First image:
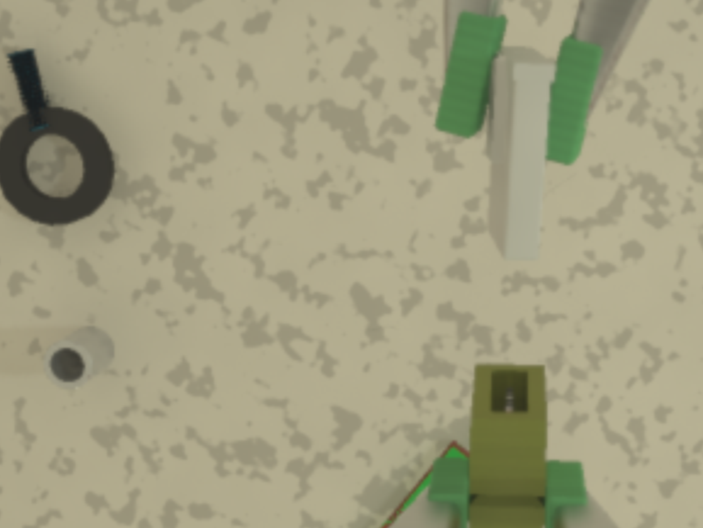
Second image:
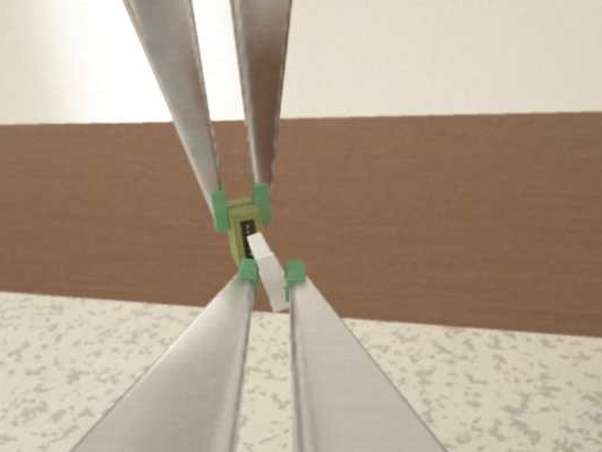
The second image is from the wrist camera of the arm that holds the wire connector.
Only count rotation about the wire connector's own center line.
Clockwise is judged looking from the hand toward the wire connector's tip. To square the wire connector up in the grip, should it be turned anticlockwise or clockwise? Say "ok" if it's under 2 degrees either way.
Clockwise
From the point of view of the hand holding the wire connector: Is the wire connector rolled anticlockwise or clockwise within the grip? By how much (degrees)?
Anticlockwise, 19 degrees
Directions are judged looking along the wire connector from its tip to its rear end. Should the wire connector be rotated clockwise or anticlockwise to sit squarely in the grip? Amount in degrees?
Anticlockwise, 19 degrees
